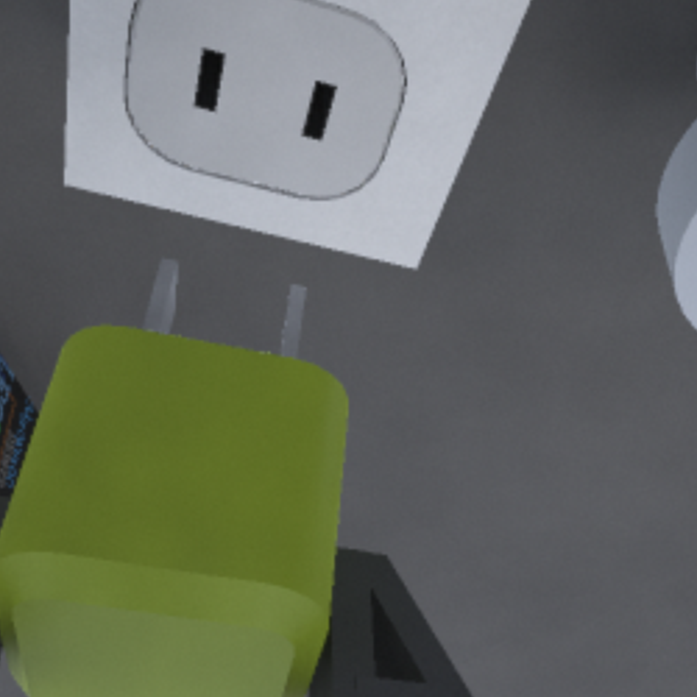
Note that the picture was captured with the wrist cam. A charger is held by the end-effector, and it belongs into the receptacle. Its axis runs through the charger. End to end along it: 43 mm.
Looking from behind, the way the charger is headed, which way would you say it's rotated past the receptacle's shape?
Counterclockwise.
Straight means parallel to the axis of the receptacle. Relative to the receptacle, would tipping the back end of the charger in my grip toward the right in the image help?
Yes
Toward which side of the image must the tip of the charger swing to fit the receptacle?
Left
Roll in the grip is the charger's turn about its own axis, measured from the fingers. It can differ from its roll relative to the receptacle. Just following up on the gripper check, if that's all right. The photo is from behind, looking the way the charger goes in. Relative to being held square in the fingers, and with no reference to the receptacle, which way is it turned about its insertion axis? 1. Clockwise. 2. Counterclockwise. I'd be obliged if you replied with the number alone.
2
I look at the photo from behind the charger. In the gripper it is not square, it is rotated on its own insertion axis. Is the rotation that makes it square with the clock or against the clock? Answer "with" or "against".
with
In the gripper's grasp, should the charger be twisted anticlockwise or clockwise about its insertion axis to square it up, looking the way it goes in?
Clockwise
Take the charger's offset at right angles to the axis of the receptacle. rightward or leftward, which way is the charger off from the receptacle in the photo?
leftward
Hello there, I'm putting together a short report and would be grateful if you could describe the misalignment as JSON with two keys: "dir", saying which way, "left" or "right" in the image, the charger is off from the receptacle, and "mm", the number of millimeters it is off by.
{"dir": "left", "mm": 1.2}
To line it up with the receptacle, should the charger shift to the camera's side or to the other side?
the camera's side
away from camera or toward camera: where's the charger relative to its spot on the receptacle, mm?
away from camera, 4.1 mm
